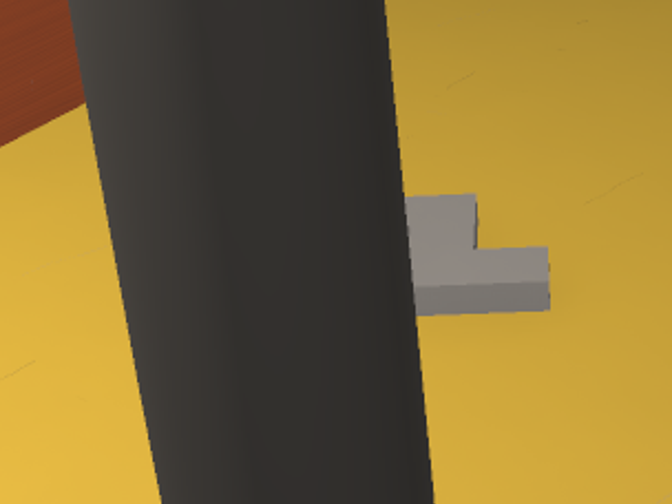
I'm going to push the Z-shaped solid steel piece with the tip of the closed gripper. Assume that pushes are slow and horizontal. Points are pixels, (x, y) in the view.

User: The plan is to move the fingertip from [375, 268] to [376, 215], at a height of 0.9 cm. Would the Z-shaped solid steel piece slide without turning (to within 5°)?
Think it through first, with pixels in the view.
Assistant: In the view, it goes mostly up.
The center of mass is at [442, 252]. Projected to the push's height, it's at [442, 247].
The push's line passes left of the center of mass.
Pushing up, left of the center of mass, turns it clockwise.
Answer: No
